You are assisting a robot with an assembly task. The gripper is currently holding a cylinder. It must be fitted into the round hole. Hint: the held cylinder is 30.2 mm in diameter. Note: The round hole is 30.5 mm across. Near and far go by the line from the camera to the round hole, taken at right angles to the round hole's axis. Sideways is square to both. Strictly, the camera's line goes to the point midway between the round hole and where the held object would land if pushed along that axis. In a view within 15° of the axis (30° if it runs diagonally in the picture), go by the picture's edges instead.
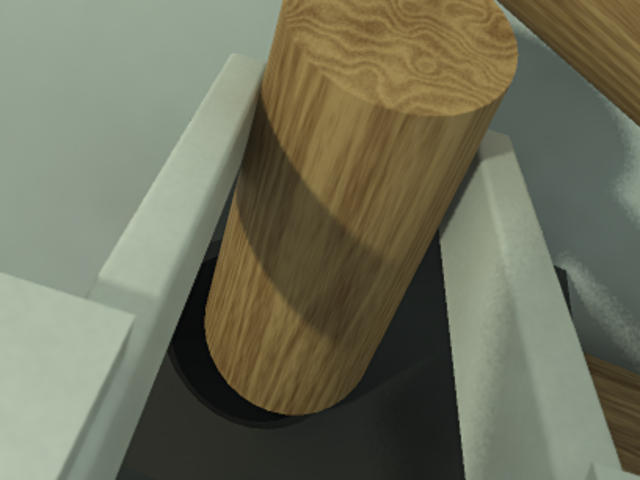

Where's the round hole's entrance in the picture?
(256, 323)

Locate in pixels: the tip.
(290, 320)

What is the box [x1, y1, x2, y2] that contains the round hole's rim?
[173, 246, 335, 415]

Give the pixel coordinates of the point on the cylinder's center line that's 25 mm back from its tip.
(320, 239)

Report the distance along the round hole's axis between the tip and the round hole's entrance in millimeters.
4.6 mm

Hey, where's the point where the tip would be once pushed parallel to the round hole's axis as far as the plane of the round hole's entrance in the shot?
(281, 334)

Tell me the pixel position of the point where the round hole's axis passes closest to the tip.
(265, 309)

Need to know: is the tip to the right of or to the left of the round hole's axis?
Right

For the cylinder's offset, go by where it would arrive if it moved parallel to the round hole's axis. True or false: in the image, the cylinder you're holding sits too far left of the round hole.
False

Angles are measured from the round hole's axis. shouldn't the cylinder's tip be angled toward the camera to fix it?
yes

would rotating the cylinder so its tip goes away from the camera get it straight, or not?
no

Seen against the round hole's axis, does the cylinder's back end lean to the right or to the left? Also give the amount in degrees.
6 degrees left

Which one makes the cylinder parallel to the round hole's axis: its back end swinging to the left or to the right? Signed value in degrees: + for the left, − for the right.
-6
